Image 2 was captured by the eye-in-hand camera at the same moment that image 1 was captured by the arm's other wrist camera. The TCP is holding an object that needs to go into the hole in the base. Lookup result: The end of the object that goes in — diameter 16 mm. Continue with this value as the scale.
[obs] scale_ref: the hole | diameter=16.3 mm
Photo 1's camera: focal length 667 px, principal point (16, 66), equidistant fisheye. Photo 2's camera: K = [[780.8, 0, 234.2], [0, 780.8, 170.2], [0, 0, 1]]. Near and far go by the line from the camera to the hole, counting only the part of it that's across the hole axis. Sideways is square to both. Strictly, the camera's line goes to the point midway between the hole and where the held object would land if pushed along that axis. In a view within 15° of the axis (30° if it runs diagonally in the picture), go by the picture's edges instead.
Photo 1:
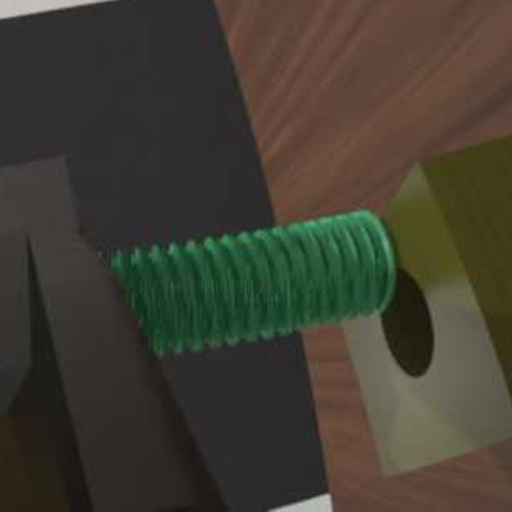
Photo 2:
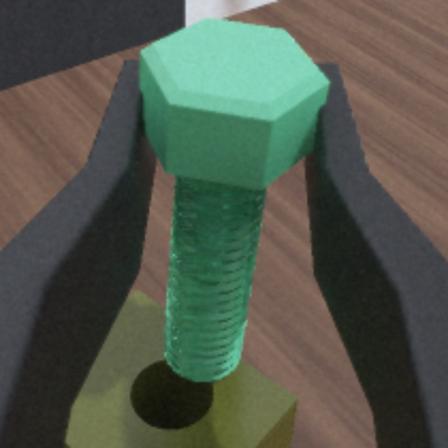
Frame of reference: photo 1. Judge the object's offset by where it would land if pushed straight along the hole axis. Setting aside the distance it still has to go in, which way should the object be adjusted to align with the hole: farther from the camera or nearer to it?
Nearer
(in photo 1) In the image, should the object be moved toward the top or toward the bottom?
Bottom
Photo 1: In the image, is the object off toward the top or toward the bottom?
Top
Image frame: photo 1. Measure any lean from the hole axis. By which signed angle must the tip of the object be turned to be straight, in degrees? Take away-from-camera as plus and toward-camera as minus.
-2°
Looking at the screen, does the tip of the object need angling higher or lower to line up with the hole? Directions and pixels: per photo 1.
Higher
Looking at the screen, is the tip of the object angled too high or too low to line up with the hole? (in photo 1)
Too low
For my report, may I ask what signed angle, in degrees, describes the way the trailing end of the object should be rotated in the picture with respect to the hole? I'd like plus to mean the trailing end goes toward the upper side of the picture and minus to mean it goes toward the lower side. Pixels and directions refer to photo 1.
-3°
